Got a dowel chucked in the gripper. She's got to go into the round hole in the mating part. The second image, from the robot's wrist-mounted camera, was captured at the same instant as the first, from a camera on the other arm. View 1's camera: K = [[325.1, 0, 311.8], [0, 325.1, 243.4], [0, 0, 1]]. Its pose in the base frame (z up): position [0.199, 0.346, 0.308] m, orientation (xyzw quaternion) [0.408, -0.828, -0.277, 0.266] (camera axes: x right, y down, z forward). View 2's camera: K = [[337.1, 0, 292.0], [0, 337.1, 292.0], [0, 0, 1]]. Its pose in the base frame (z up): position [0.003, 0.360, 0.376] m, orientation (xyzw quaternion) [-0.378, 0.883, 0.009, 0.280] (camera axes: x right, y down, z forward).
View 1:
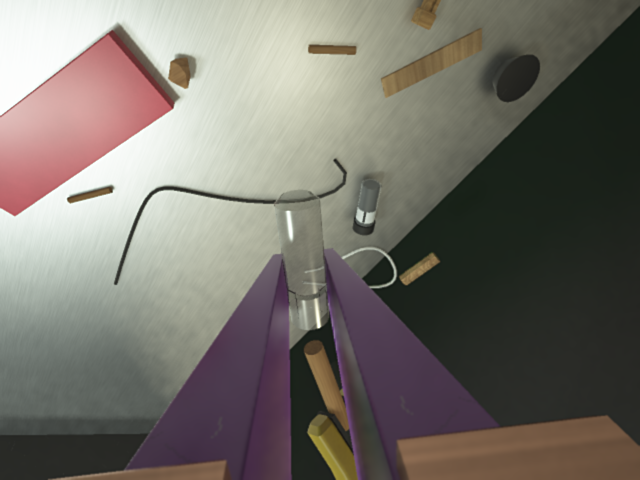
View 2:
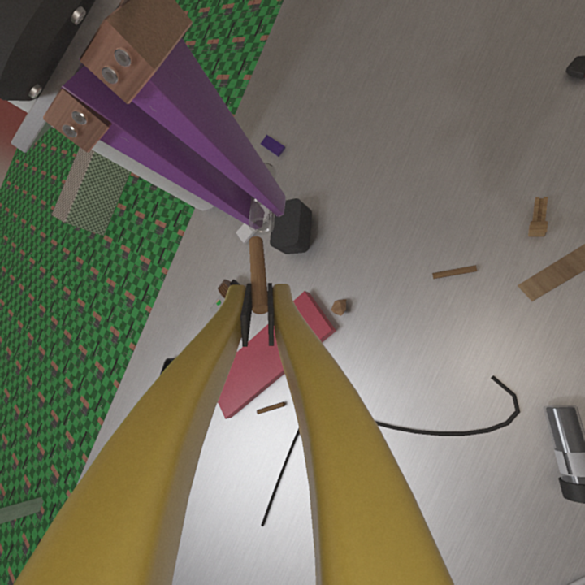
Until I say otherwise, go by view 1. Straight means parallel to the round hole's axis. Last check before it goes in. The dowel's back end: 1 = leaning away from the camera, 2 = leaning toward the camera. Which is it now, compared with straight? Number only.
2
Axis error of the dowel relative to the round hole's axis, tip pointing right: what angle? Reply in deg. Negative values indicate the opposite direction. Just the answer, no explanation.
-11
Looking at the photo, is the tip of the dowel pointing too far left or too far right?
It's pointing too far left.
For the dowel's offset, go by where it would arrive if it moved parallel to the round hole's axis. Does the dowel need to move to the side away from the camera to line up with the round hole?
Yes
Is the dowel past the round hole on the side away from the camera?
No
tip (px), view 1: x=313, y=347
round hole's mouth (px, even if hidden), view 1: x=310, y=316
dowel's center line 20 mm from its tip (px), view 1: x=328, y=387
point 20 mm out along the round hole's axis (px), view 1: x=314, y=359
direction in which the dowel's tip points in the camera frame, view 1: [-0.28, -0.86, -0.42]
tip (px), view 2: x=256, y=241
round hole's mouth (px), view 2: x=261, y=226
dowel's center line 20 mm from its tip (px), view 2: x=258, y=271
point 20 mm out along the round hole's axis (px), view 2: x=259, y=258
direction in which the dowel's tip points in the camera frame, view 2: [-0.11, -0.75, 0.65]
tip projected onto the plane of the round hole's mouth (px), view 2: x=257, y=223
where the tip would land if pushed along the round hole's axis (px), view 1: x=310, y=321
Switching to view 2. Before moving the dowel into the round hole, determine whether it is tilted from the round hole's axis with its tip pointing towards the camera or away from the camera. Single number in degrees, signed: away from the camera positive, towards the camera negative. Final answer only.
11
